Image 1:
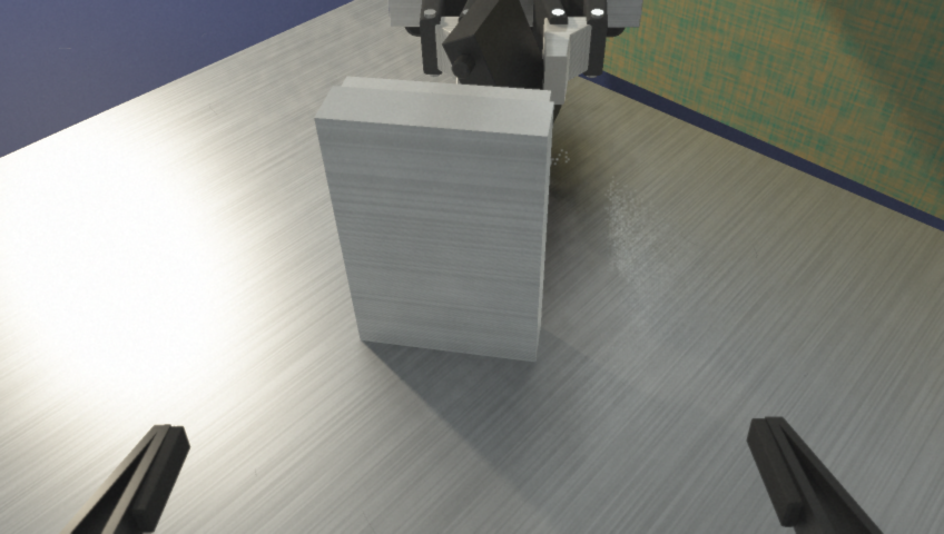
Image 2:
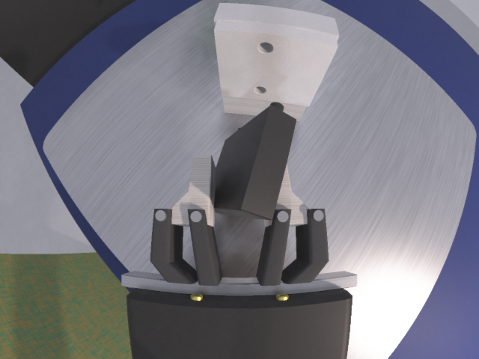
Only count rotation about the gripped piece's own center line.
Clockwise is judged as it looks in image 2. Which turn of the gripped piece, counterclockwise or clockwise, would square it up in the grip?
counterclockwise
